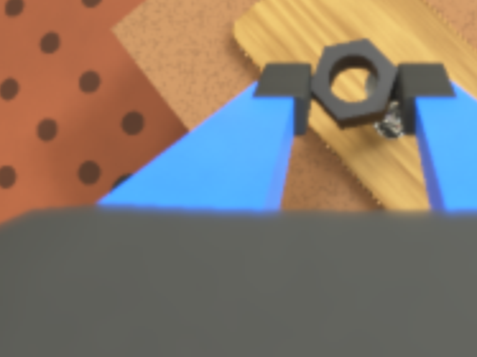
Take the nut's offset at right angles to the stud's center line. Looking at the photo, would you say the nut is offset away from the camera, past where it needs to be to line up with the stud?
No
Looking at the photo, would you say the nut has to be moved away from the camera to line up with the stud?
Yes
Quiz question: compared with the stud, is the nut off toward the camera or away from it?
Toward it
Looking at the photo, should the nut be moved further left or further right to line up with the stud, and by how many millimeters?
Further right, 6.9 mm
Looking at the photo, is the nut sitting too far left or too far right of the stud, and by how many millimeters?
Too far left, 6.9 mm
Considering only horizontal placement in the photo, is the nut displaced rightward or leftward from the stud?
It's displaced leftward.
